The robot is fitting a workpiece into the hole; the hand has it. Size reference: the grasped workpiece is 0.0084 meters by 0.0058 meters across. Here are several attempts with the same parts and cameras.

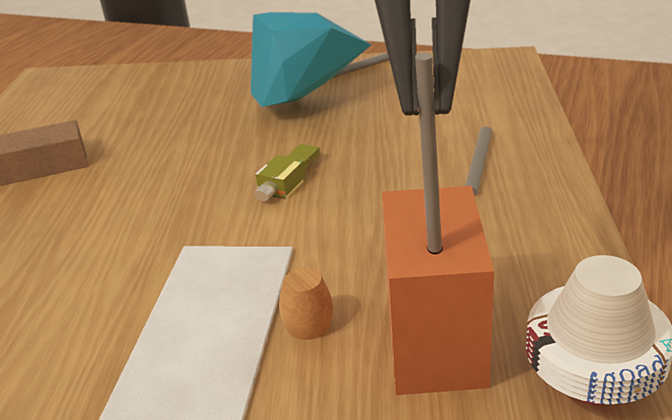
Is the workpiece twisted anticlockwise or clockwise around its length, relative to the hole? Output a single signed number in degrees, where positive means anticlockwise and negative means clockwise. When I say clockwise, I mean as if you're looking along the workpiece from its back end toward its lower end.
0.3
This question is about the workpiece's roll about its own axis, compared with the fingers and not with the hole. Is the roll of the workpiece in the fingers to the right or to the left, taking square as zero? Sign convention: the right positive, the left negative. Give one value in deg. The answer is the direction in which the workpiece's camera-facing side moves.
4.8
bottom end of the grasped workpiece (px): (434, 246)
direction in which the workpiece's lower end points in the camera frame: [0.07, 0.87, 0.49]

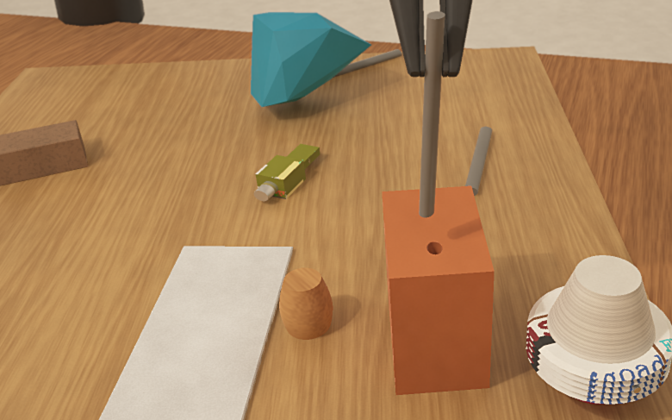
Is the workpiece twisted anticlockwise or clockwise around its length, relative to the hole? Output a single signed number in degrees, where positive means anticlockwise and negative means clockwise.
-21.6
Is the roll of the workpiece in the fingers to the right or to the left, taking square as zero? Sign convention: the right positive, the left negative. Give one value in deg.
-20.3
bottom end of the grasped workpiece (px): (426, 211)
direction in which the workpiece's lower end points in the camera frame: [-0.03, 0.84, 0.55]

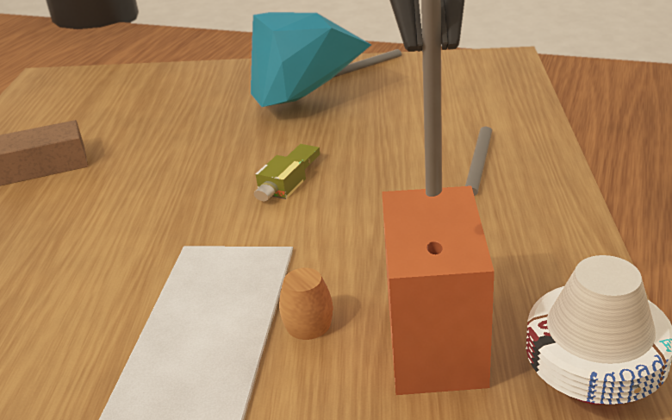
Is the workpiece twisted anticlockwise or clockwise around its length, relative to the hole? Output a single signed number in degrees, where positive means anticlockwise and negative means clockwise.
-30.2
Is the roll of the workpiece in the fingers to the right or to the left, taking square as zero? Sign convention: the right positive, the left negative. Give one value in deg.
-30.2
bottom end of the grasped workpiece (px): (433, 191)
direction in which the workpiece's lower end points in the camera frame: [0.03, 0.83, 0.56]

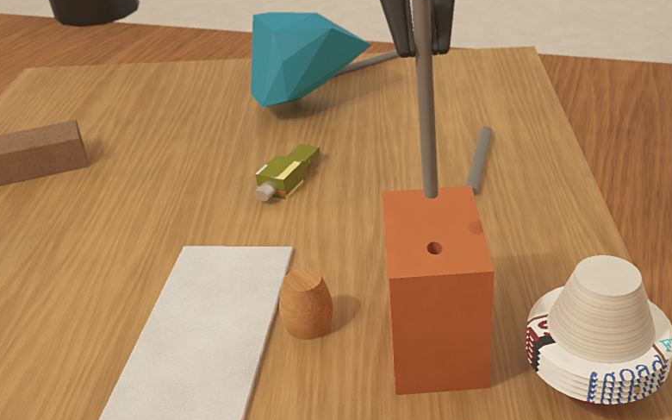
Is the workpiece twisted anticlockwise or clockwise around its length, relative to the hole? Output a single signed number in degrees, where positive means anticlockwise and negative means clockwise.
4.5
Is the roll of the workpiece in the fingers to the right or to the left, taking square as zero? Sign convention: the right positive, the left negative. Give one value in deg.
4.5
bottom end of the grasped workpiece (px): (430, 192)
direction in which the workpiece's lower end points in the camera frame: [0.06, 0.81, 0.59]

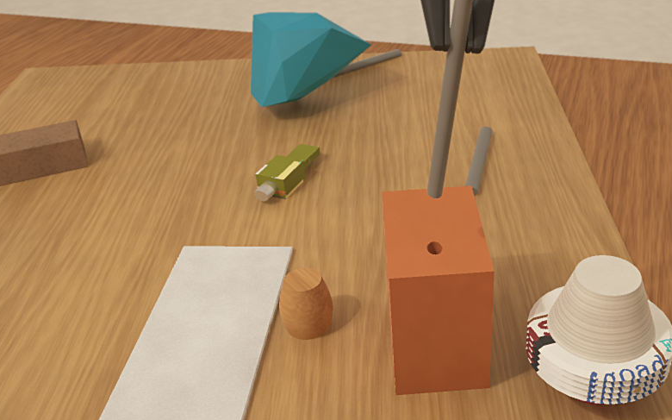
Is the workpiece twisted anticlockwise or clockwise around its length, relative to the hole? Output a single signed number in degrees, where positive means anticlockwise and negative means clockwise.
0.0
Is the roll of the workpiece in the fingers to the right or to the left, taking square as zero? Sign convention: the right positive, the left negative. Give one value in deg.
0.0
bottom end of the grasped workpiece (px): (434, 192)
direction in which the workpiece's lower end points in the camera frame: [-0.11, 0.81, 0.57]

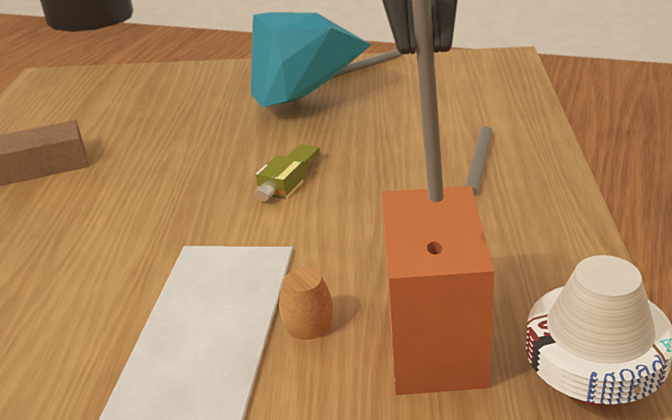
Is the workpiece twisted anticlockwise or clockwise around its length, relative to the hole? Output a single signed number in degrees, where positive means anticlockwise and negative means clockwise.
0.0
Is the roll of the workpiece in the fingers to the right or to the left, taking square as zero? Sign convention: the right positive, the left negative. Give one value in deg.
0.0
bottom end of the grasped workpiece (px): (435, 196)
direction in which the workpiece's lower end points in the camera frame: [0.08, 0.82, 0.56]

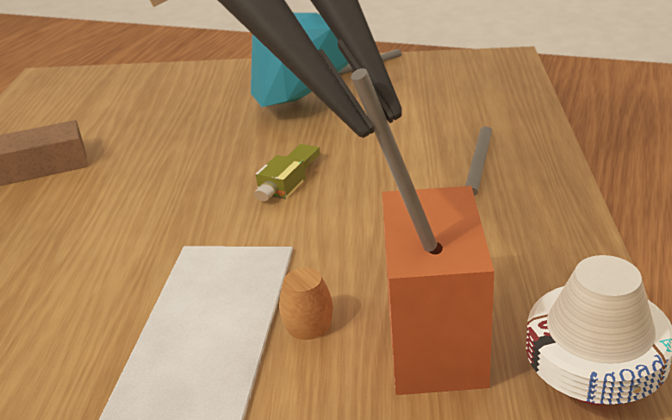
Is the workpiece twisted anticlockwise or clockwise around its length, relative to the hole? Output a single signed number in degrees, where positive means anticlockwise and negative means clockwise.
0.2
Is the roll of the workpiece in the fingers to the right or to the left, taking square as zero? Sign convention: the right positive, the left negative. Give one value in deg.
-22.0
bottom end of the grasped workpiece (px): (430, 244)
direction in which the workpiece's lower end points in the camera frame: [0.33, 0.77, 0.55]

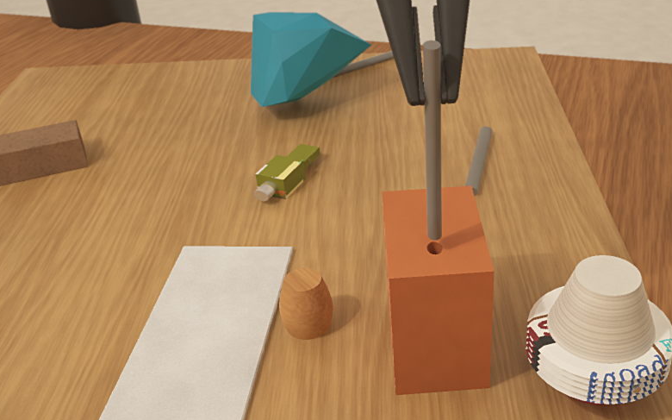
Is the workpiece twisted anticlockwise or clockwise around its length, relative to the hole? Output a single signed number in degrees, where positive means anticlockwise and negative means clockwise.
0.0
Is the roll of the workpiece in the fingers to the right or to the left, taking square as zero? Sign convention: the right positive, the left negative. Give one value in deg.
0.0
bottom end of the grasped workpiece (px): (434, 234)
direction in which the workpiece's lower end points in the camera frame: [0.03, 0.83, 0.56]
